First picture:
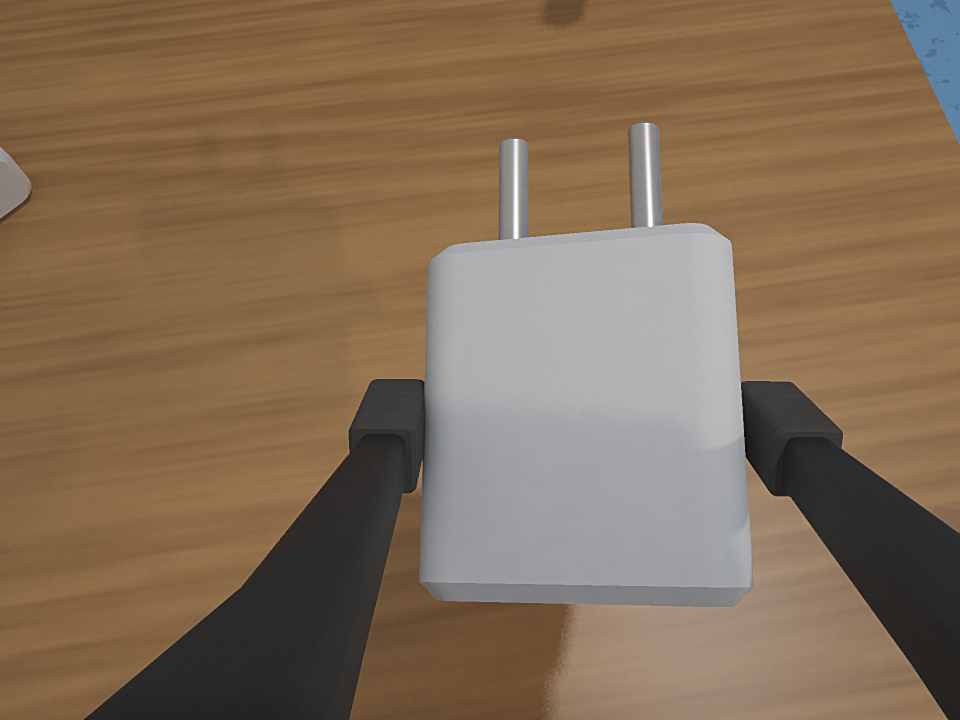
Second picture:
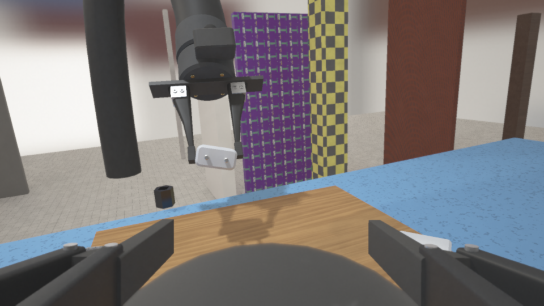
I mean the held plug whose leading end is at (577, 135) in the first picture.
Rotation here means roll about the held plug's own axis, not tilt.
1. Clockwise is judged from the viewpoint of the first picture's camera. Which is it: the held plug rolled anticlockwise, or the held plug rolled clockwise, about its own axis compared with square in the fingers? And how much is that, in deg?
Anticlockwise, 14°

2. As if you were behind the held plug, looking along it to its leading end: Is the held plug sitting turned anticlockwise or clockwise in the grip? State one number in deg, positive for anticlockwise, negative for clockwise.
14

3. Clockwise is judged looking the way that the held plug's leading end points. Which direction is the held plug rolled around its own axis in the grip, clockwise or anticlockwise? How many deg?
Anticlockwise, 14°
